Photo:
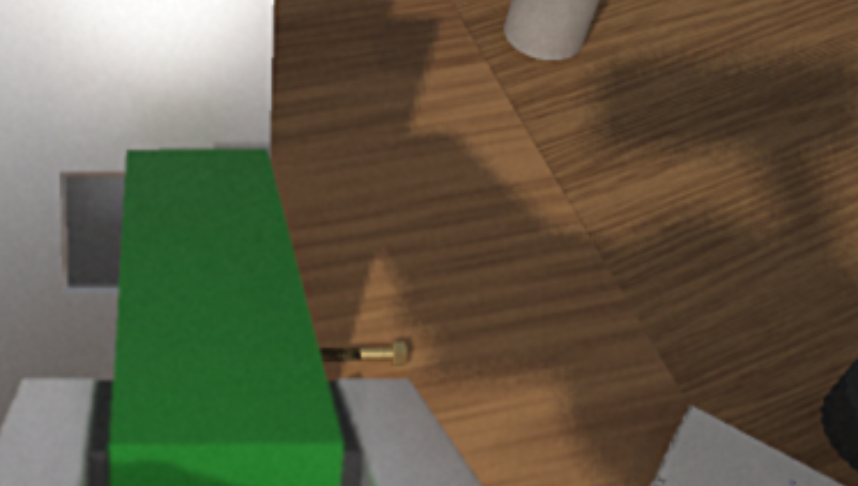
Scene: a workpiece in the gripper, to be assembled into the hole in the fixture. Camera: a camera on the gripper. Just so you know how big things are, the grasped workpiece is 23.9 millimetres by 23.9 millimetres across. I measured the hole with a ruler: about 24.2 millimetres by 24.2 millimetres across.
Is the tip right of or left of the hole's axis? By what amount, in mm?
13.8 mm right

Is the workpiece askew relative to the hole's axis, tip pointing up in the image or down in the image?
Up

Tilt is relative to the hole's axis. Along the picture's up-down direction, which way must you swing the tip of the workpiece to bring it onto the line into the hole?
Downward

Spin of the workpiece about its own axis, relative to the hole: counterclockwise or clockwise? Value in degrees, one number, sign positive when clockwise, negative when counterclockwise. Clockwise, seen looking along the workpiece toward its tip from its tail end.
0.0

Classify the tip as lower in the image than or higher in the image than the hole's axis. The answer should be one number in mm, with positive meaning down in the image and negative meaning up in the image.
-13.7

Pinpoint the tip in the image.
[196, 213]

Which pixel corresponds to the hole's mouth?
[124, 233]

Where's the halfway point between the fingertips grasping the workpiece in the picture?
[215, 424]

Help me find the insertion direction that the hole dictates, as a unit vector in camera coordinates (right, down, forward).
[0.00, -0.23, 0.97]

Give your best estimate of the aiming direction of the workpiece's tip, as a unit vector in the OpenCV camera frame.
[-0.01, -0.39, 0.92]

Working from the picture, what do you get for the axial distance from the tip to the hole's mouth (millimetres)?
37.7

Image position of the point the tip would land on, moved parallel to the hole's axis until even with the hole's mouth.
[190, 168]

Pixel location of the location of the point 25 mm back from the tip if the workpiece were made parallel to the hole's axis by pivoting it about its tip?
[200, 253]
